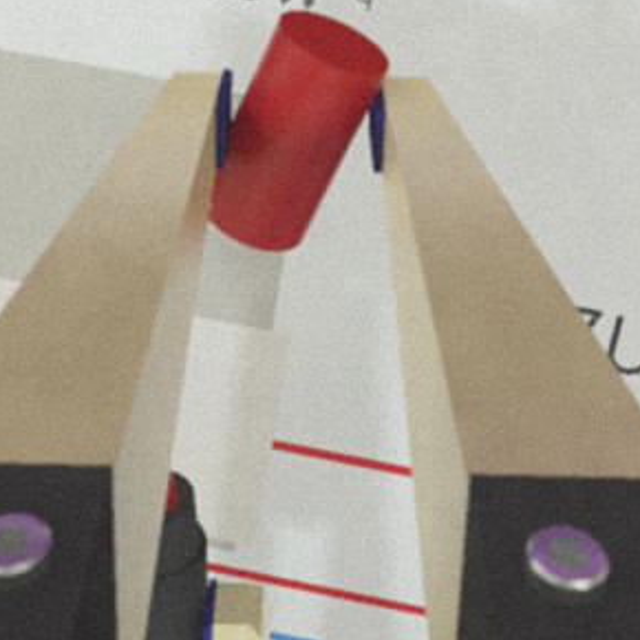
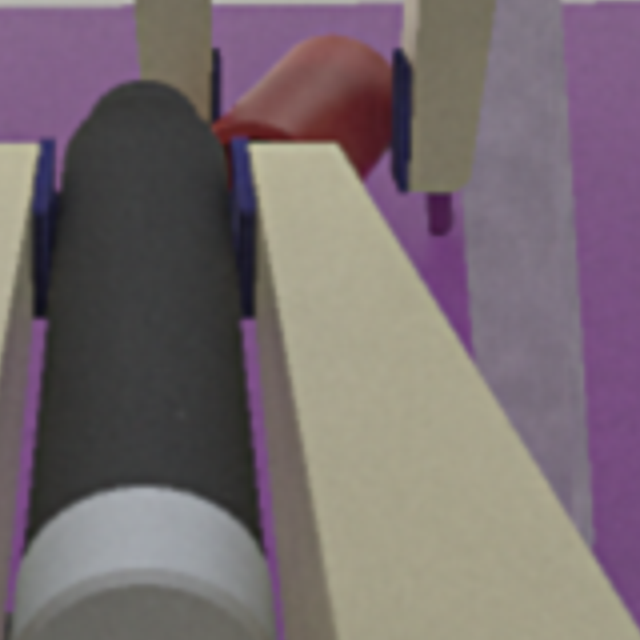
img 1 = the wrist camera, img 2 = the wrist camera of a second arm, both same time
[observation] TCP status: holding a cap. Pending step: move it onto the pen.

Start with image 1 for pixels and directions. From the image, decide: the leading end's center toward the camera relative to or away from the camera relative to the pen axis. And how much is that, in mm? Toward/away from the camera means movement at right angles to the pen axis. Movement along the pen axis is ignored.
Away, 19.2 mm
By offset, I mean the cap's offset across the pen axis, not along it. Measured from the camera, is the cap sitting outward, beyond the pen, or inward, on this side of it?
Outward
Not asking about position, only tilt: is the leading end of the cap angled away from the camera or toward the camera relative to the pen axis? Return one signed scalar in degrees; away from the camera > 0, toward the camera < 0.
+3
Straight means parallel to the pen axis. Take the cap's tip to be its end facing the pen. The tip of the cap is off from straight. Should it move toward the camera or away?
toward
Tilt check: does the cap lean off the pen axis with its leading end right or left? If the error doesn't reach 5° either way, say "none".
Left
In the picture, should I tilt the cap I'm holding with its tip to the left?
No
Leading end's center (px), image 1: (251, 215)
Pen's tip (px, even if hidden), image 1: (156, 465)
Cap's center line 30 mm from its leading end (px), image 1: (331, 49)
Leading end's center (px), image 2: (255, 194)
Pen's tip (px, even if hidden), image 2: (144, 113)
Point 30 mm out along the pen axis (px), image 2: (144, 15)
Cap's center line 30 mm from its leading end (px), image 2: (335, 104)
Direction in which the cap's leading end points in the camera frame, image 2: [-0.37, 0.28, -0.89]
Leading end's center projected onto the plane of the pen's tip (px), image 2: (271, 311)
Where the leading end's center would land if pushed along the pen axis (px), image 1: (249, 373)
